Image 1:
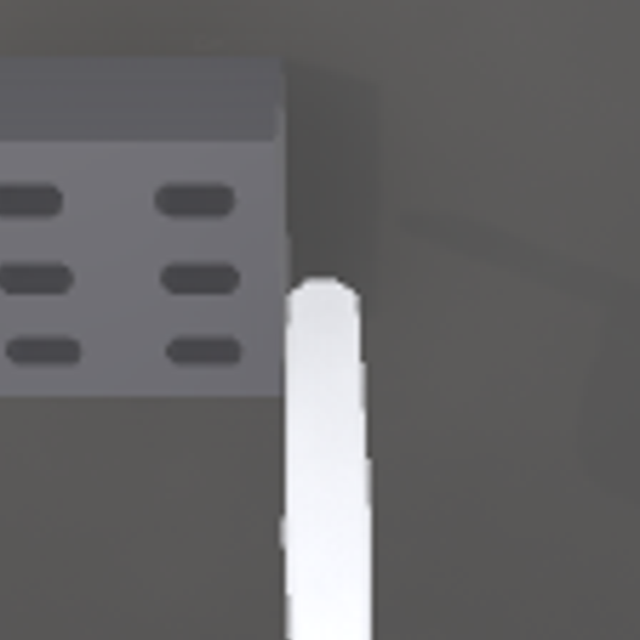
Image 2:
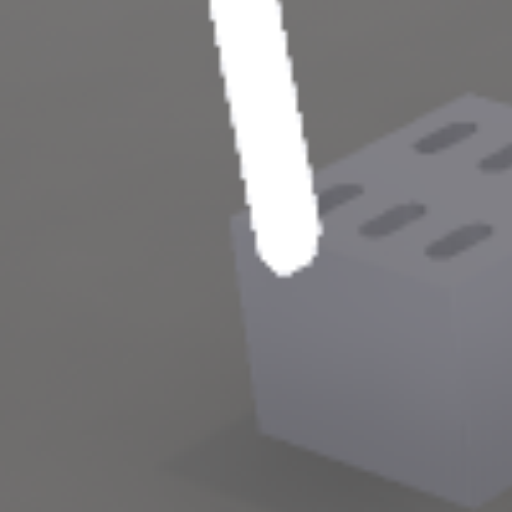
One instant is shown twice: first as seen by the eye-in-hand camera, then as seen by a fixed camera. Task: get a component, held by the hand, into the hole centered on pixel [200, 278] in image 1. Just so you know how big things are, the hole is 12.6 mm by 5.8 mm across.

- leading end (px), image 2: [294, 265]
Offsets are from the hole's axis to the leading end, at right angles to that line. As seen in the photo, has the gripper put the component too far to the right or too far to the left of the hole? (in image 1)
It has put it too far to the right.
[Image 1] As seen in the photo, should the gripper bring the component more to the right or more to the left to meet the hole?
It should bring it more to the left.
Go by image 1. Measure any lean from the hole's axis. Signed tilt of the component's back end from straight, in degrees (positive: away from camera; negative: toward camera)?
+3.0°
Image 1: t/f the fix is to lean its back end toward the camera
true
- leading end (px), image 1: [322, 288]
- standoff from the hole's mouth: 0.3 mm
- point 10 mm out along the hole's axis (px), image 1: [194, 309]
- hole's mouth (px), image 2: [392, 220]
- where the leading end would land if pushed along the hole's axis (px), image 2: [294, 267]
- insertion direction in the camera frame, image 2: [0.06, 0.89, 0.44]
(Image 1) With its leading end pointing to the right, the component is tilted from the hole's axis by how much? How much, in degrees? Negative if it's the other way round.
-1.5
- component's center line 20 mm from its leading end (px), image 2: [270, 142]
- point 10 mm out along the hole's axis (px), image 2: [385, 160]
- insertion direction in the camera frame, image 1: [0.00, -0.57, 0.82]
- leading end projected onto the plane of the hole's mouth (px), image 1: [322, 287]
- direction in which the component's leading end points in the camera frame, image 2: [0.11, 0.90, 0.43]
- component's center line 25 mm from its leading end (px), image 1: [324, 377]
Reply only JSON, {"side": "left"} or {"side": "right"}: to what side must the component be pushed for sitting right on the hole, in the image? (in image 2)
{"side": "right"}
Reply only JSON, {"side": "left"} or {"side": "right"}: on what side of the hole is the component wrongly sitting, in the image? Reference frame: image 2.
{"side": "left"}
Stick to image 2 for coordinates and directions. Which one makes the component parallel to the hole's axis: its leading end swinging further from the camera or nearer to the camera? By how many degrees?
1.5 degrees further
